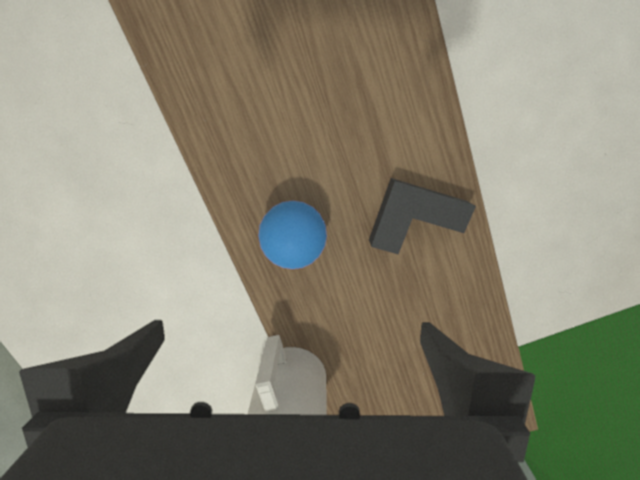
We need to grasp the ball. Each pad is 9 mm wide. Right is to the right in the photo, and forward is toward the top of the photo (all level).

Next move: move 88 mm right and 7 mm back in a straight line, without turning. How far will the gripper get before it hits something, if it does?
All the way
